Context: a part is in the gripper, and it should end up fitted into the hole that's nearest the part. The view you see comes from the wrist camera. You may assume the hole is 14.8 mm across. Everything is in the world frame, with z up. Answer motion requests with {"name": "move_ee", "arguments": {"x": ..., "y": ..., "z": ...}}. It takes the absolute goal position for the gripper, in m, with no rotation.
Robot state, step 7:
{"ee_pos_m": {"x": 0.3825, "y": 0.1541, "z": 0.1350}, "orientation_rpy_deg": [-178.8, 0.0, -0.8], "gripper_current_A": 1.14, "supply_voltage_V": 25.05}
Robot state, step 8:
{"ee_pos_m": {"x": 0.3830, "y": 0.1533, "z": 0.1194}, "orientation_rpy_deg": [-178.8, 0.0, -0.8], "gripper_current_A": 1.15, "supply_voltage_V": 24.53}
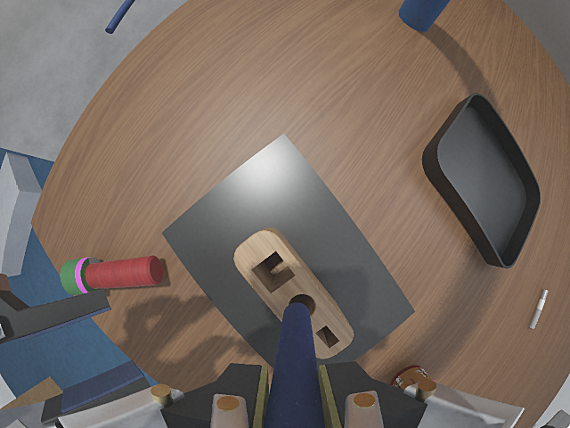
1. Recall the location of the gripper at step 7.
{"x": 0.3825, "y": 0.1541, "z": 0.1350}
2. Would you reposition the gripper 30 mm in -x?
{"name": "move_ee", "arguments": {"x": 0.3530, "y": 0.1533, "z": 0.1194}}
